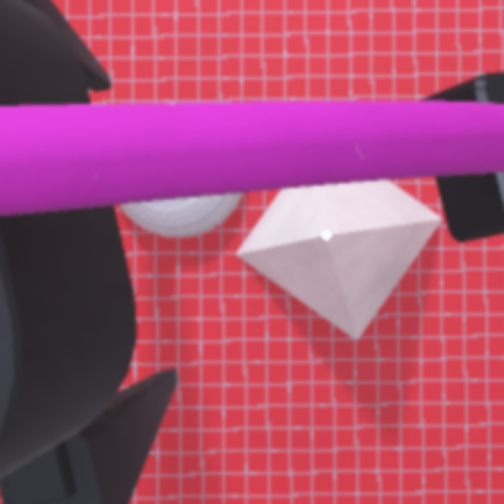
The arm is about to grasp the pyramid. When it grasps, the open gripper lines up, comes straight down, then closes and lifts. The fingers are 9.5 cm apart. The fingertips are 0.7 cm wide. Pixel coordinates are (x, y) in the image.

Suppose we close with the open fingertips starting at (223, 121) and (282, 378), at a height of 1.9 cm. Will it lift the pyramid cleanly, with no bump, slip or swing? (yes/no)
no
